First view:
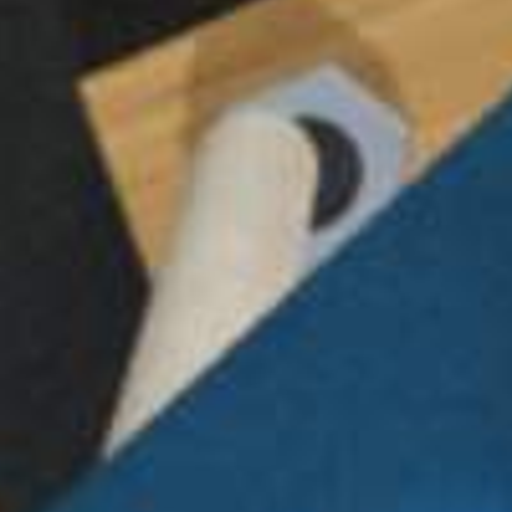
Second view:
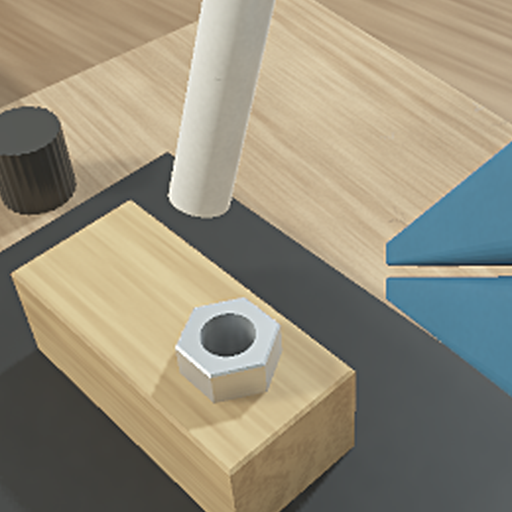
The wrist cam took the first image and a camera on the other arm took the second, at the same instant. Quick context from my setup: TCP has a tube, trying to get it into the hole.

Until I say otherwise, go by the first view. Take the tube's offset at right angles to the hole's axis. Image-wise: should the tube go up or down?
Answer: Down

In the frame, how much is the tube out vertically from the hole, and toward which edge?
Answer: 2 mm, toward the top edge

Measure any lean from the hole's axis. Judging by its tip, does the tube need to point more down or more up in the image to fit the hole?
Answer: down

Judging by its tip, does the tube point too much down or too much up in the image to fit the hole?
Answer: up

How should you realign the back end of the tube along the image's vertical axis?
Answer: Tilt it up

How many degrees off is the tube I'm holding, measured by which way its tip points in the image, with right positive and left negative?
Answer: -3°
